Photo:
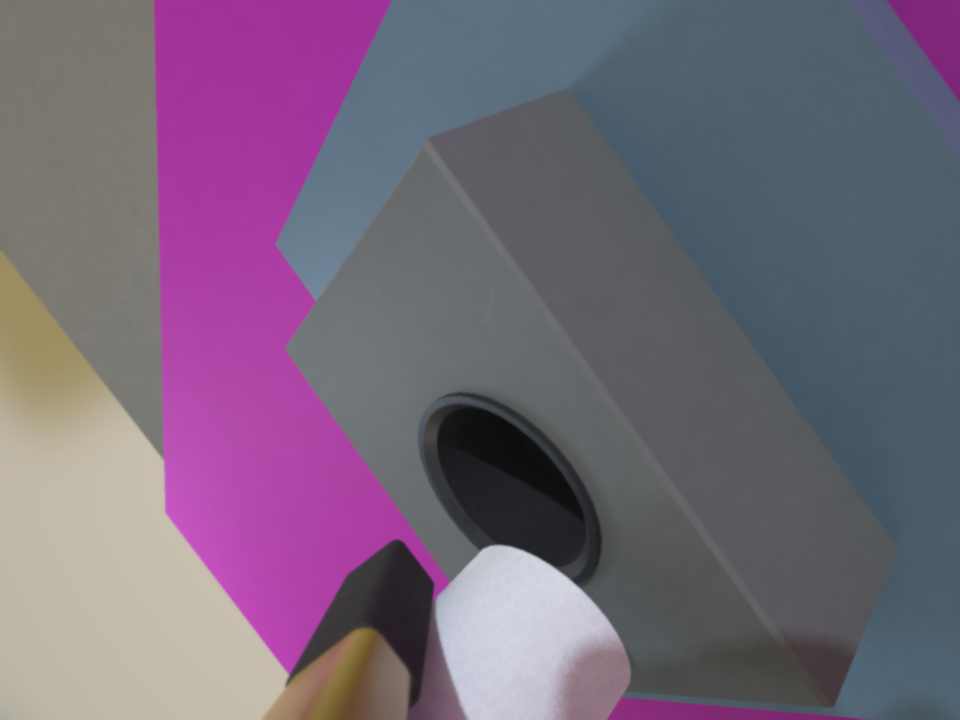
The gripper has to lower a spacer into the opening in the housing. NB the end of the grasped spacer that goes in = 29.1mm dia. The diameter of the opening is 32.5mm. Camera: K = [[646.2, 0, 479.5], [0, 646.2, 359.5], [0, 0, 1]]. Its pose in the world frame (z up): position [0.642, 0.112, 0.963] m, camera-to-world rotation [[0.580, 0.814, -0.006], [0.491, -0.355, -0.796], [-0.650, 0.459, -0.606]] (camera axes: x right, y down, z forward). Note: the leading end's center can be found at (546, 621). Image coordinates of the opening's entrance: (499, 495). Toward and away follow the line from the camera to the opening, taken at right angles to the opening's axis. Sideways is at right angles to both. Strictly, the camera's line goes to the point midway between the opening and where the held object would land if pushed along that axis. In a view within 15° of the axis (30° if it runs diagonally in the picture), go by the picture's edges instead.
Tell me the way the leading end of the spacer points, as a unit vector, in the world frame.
[-0.03, 0.01, -1.00]
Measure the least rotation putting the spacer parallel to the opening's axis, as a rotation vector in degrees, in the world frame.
[-1, -2, 0]
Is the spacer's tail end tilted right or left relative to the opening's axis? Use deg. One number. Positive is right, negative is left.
1
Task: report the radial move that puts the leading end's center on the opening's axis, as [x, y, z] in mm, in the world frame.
[-18.3, -4.8, 0.0]
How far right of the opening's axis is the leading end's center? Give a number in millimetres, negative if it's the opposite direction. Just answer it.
18.9
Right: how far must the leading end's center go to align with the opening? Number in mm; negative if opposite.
-18.9
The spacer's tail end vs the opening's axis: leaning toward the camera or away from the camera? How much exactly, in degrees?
away, 1°
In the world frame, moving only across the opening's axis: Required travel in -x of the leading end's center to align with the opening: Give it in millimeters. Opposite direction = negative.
18.3
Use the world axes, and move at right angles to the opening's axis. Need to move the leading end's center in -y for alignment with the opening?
yes
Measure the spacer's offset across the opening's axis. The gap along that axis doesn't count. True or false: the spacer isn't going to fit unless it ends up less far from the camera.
True
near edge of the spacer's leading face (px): (584, 593)
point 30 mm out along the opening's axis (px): (364, 620)
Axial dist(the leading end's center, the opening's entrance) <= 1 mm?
no
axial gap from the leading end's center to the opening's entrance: 9.1 mm
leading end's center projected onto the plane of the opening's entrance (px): (579, 581)
